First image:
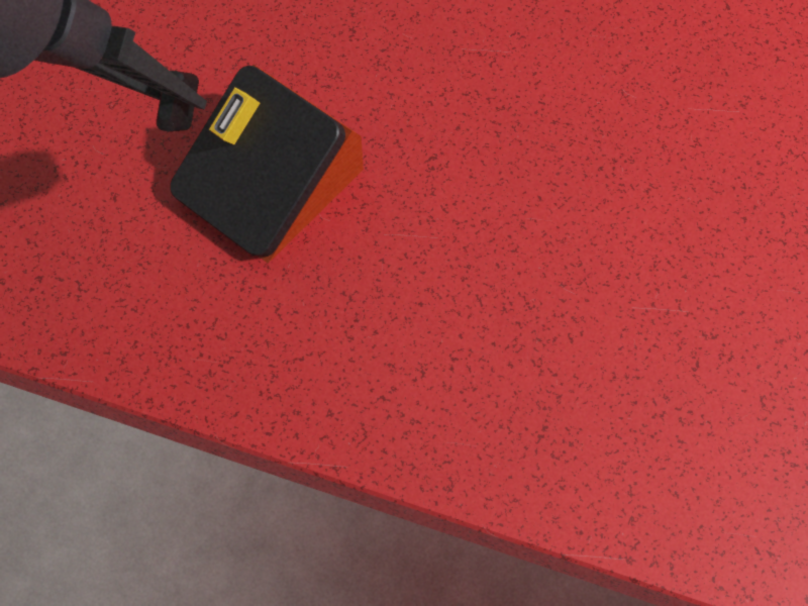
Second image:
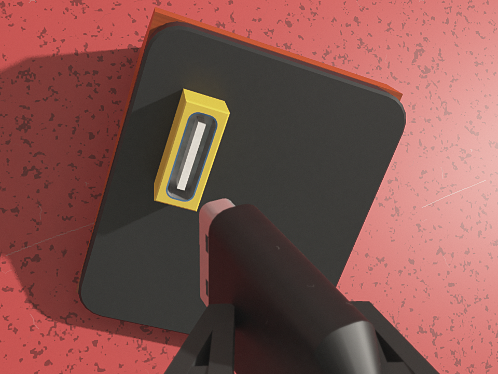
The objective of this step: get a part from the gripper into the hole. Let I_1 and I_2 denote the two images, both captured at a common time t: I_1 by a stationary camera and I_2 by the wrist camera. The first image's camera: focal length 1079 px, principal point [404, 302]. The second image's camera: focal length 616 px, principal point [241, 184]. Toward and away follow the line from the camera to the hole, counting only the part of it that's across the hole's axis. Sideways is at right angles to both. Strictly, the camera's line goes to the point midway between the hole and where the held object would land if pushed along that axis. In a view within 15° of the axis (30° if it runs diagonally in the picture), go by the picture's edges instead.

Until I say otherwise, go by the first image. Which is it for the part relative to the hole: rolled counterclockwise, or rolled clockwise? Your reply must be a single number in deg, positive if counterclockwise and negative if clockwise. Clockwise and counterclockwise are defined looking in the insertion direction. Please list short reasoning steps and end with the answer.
Across its tip, its midline runs from [185, 123] to [193, 79]
Matched to the hole, that would run from [177, 120] to [200, 82]
So it's rolled about 20° counterclockwise
Answer: 20
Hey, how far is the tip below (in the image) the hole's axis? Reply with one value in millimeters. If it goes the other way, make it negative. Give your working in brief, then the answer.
Tip at [189, 101], hole at [228, 113]
Gap along the axis ≈ 48.7 mm
Pushed straight in, it lands at [230, 120]
Its miss has a component of 5.9 px down in the image
Scale that way ≈ 1.65 px/mm
Offset = 5.9 / 1.65 = 3.6 mm
Answer: 3.6
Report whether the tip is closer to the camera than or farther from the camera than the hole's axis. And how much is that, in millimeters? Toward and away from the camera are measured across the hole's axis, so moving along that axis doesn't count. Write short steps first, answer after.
The first image: tip at [189, 101], hole at [228, 113]
The second image: tip at [215, 251], hole at [191, 158]
Let g be the gap along the axis, d the offset away from the first image's camera, and s the offset downward in the first image
s ≈ 3.6 mm
In the first image it looks 22.9 mm out along the axis: 0.52 g + 0.86 d = 22.9
In the second image it looks 1.5 mm across the axis (right is positive): -0.95 d - 0.31 s = 1.5
Solving: g = 48.6 mm, d = -2.8 mm
Answer: Closer, 2.8 mm
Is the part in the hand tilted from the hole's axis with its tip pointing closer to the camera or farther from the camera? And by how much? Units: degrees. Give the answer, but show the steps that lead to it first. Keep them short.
Tip at [189, 101]
30 mm back along its center line: [176, 101]
If it were straight, that would be at [160, 88]
The difference has a component of 17.1 px closer to the camera
At about 1.59 px/mm, that's 17.1 / 1.59 = 10.8 mm
Its tail end leans asin(10.8 / 30) = 21° that way, so its tip points farther from the camera
Answer: Farther, 21°
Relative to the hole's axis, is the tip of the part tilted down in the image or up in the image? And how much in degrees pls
Up, 5°
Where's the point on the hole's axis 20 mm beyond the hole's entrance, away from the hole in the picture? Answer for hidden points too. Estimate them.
[212, 106]
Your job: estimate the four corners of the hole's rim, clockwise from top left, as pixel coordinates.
[235, 92], [244, 99], [222, 134], [213, 128]
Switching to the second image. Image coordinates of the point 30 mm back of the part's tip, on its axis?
[290, 346]
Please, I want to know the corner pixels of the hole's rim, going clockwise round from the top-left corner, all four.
[192, 111], [218, 119], [190, 202], [165, 195]
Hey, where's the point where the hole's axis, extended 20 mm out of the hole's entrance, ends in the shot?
[195, 183]
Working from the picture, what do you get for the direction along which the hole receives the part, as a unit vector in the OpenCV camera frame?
[-0.13, -0.36, 0.92]
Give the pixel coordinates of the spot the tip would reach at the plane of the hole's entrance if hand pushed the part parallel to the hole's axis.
[199, 171]
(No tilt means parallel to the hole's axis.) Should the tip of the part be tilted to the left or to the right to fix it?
The tip should be tilted to the right.
